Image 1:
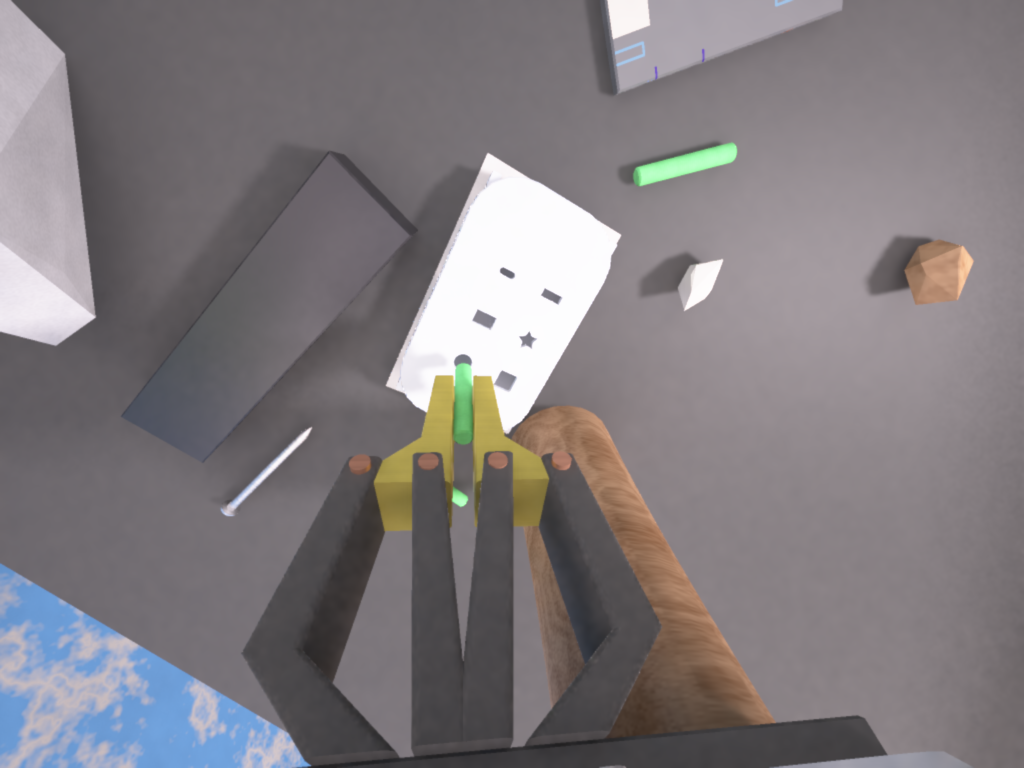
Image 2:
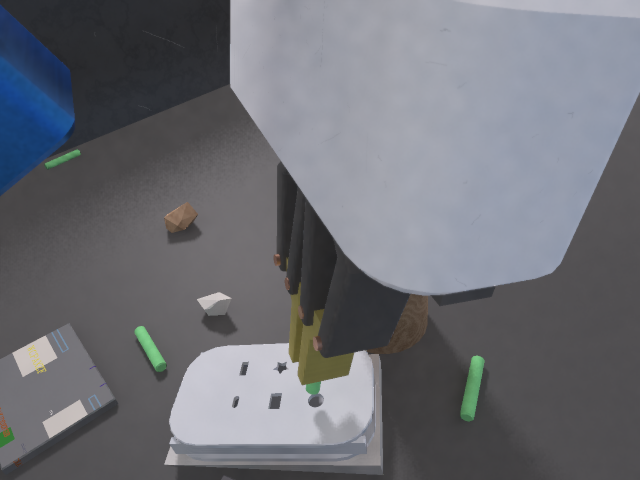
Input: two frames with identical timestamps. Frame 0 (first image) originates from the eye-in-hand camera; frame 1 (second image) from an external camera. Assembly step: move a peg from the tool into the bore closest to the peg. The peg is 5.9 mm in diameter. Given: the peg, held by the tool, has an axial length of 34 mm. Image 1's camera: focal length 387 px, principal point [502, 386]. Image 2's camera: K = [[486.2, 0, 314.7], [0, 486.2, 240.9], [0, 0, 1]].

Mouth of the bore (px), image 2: [315, 400]
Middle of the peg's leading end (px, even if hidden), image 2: [312, 389]
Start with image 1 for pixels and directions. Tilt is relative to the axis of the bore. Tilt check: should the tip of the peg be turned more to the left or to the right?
left
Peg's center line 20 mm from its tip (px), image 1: [463, 407]
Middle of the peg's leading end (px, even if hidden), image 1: [463, 369]
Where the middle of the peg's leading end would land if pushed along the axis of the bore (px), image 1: [462, 362]
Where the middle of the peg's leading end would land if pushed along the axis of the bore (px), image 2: [315, 400]
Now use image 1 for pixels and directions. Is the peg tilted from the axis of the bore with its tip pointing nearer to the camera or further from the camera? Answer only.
Nearer
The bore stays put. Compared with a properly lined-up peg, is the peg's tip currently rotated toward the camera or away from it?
The tip is rotated 15° toward the camera.
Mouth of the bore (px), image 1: [462, 362]
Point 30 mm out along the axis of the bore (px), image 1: [465, 396]
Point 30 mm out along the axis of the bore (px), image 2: [303, 354]
